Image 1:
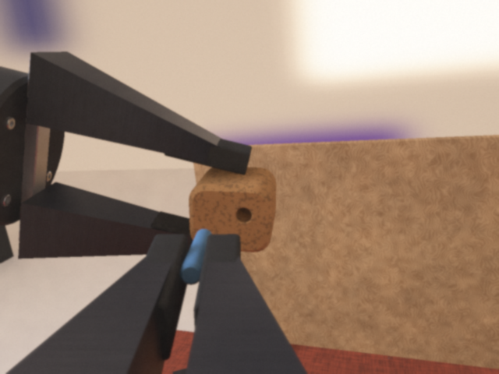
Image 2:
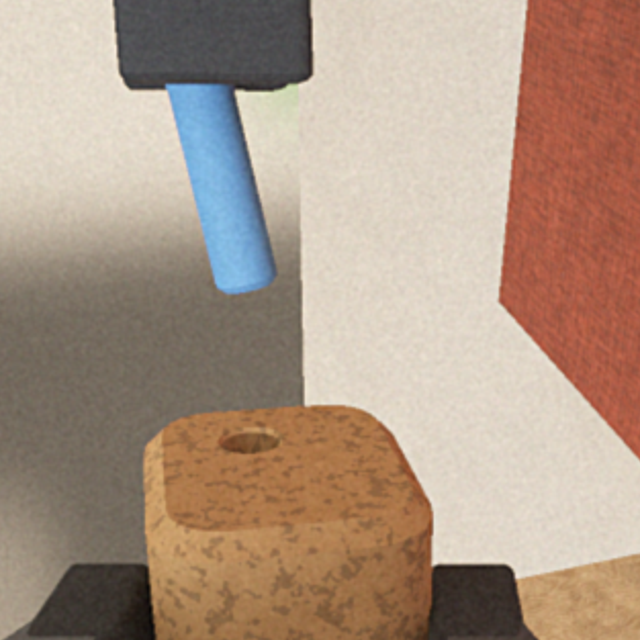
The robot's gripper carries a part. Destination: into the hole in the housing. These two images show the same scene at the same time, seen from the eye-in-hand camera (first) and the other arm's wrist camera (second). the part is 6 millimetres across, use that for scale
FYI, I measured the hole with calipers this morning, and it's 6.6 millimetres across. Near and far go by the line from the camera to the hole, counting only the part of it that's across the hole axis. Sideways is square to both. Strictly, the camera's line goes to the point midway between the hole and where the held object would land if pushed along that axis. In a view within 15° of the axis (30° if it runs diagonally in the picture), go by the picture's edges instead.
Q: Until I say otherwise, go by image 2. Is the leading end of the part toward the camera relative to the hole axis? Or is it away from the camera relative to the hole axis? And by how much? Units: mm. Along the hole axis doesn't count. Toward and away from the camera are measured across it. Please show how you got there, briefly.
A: Image 2: tip at (249, 287), hole at (250, 440)
Image 1: tip at (204, 236), hole at (243, 215)
Let g be the gap along the axis, d the offset away from image 2's camera, and s the offset to the right in image 2
s ≈ 0.6 mm
In image 2 it looks 14.8 mm out along the axis: 0.91 g + 0.41 d = 14.8
In image 1 it looks -10.6 mm across the axis (right is positive): 0.97 d + 0.25 s = -10.6
Solving: g = 21.3 mm, d = -11.1 mm
So: Toward, 11.1 mm
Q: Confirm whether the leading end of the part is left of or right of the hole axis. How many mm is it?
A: Right, 0.6 mm
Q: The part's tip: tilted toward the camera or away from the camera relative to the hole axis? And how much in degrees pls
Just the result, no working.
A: Toward, 7°
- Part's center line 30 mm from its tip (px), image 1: (193, 265)
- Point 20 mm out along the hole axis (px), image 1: (235, 237)
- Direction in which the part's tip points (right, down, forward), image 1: [0.00, -0.14, 0.99]
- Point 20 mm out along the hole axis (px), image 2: (241, 269)
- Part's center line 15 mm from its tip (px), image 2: (210, 128)
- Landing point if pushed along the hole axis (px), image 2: (258, 482)
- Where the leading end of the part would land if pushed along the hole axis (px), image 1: (216, 213)
